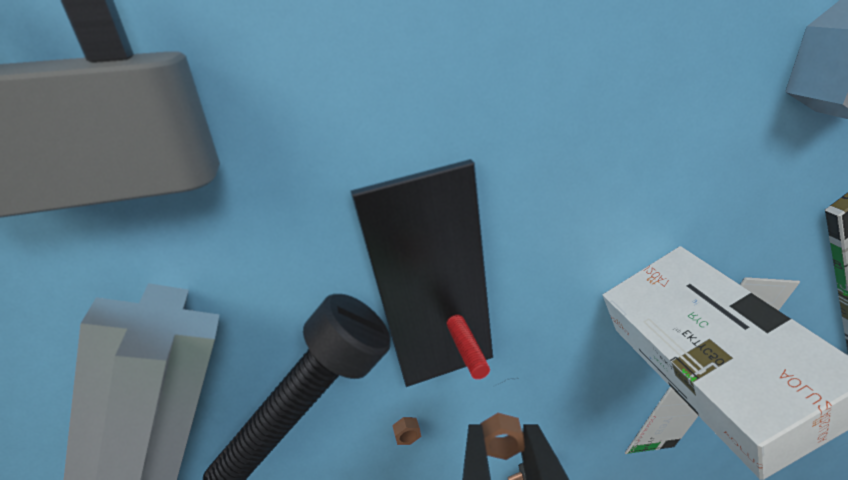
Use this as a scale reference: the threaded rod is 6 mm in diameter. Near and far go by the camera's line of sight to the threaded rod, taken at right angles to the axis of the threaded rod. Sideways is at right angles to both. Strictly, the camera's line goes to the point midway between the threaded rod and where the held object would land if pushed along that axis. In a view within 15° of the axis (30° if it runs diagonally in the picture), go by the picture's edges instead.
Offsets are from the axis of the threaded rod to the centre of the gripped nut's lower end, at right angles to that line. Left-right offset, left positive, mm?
2 mm
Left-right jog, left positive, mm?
-2 mm
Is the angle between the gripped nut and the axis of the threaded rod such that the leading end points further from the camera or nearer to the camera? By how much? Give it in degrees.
further, 12°
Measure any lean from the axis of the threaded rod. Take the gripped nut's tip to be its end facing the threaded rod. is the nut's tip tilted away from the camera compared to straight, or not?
yes
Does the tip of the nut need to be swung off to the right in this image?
No.
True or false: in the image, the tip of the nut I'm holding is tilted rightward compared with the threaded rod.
True
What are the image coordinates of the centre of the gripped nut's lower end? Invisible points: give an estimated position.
(500, 427)
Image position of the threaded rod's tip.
(481, 372)
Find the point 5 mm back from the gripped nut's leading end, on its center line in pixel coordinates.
(503, 444)
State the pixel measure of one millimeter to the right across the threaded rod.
3.5
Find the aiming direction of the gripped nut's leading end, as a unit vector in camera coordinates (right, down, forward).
[0.00, -0.43, 0.90]
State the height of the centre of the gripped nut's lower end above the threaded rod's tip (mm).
17 mm
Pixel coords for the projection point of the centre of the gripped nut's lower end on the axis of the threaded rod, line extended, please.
(507, 424)
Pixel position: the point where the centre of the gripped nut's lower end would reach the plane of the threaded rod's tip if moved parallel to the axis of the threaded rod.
(474, 375)
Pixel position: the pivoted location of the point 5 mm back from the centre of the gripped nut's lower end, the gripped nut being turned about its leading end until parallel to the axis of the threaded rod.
(508, 445)
